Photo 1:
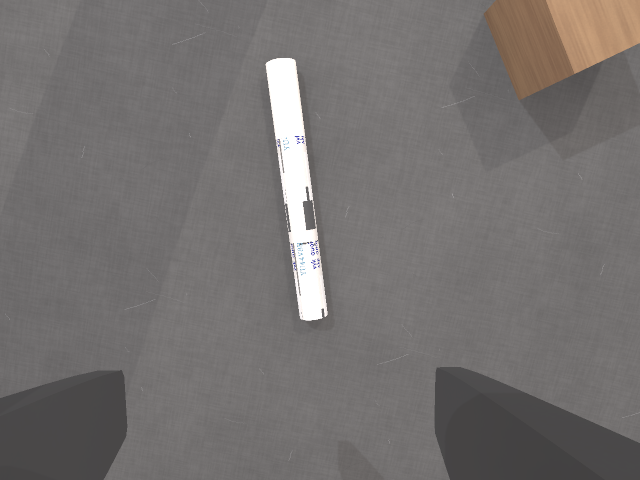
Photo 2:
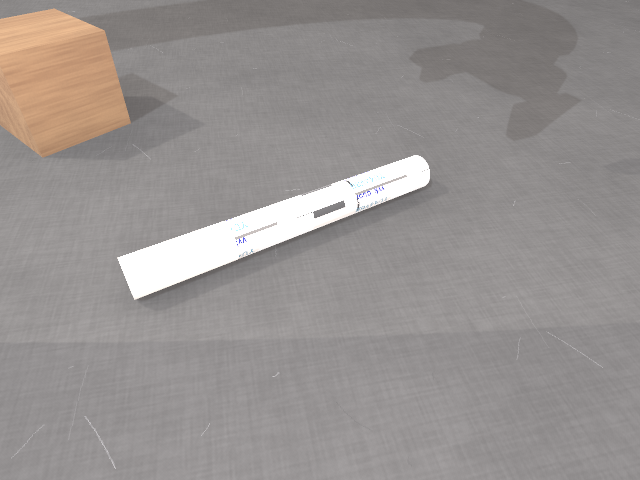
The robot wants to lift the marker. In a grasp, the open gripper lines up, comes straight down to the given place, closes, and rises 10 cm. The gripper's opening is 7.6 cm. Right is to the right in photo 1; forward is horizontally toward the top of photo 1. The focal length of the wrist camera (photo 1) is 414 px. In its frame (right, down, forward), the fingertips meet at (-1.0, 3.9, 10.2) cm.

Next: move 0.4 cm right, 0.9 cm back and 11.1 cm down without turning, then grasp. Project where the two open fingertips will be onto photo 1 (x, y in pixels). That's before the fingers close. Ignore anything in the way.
(234, 312) and (382, 311)

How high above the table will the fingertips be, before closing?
3.1 cm

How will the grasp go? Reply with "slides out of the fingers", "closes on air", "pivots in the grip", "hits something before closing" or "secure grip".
closes on air

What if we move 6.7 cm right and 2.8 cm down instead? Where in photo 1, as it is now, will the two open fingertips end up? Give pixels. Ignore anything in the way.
(381, 357) and (623, 354)

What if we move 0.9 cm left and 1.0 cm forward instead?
(84, 360) and (397, 358)

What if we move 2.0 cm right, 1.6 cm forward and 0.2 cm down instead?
(207, 338) and (516, 335)
